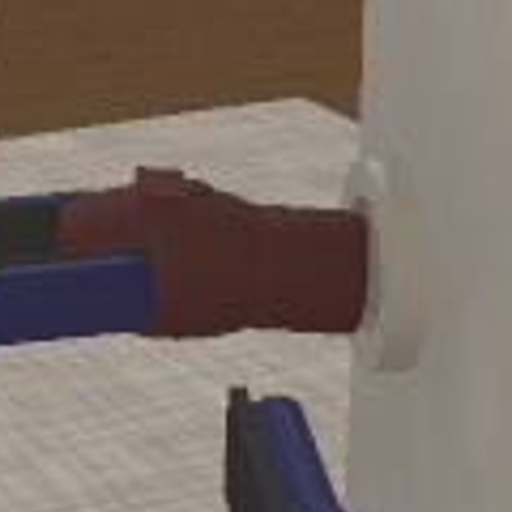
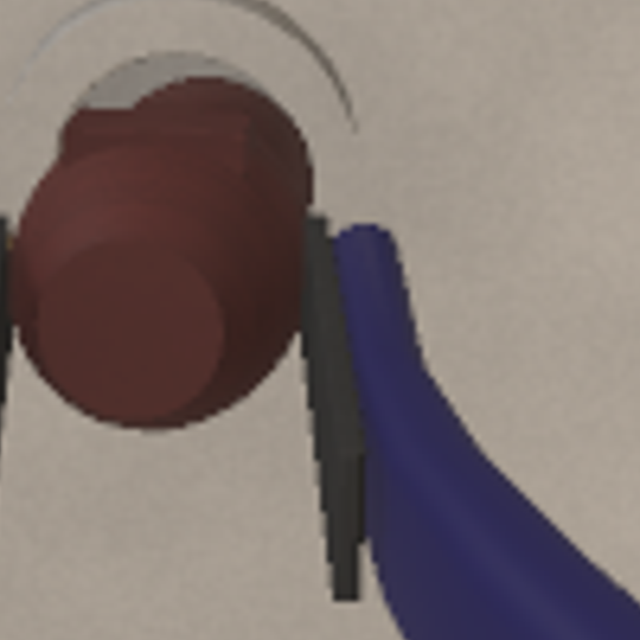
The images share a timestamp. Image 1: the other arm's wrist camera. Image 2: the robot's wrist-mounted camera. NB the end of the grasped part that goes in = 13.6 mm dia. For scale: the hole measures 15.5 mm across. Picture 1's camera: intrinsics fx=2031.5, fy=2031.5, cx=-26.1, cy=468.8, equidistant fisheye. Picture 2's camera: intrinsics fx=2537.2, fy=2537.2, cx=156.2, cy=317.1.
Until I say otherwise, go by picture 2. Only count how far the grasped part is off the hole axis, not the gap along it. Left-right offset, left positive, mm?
-2.1 mm
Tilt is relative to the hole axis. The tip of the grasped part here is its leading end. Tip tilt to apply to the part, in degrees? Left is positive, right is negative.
+6°
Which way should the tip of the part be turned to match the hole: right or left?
Left
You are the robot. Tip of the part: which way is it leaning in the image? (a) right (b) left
a
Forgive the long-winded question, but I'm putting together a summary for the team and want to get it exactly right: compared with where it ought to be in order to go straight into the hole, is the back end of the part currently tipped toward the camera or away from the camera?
Toward
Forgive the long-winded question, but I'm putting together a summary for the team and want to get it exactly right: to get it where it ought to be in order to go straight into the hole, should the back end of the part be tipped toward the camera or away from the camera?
Away
